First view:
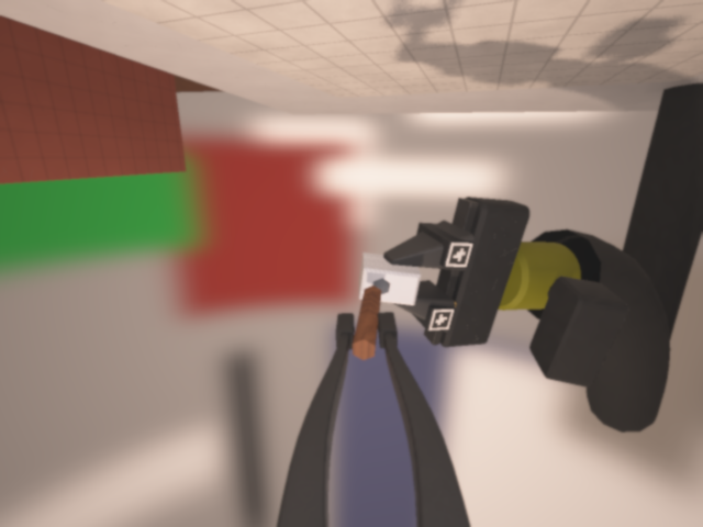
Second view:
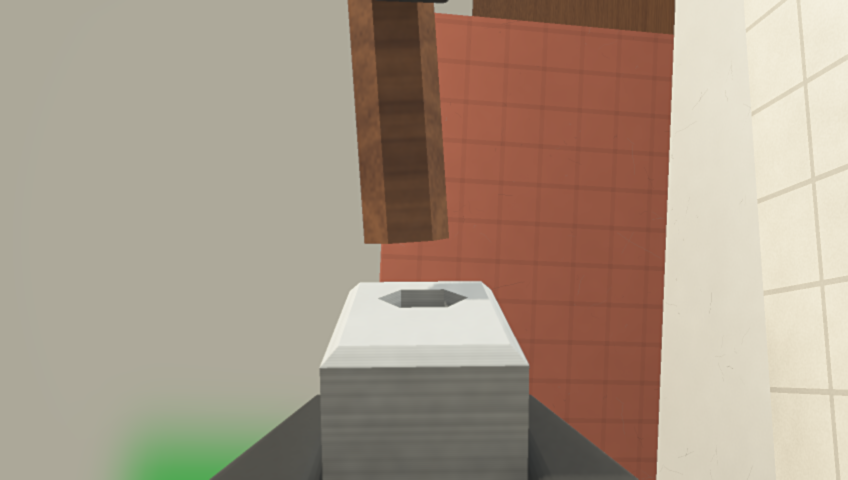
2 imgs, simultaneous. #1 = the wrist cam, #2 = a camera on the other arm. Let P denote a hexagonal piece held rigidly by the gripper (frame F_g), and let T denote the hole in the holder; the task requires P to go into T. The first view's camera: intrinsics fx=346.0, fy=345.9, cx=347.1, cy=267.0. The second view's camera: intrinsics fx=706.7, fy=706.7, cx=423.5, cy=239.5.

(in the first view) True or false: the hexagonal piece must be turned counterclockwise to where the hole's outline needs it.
False

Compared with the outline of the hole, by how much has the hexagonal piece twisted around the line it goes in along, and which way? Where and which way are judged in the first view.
Anticlockwise, 6°.

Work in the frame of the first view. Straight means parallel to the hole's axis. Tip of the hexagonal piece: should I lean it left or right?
Left.

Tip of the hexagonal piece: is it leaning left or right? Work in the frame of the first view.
Right.

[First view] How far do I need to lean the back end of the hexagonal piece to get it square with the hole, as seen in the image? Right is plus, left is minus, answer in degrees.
7°

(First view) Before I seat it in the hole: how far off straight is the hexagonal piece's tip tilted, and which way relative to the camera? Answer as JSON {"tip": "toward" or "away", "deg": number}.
{"tip": "toward", "deg": 2}

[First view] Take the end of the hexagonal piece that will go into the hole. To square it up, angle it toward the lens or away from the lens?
Away from the lens

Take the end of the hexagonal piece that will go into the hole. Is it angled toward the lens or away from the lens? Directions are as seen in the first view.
Toward the lens

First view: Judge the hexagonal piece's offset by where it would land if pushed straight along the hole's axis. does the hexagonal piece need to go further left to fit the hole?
no

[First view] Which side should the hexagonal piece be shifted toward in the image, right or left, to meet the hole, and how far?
Right, 5 mm

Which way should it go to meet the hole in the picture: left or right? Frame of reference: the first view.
Right

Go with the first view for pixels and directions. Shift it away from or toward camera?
Toward
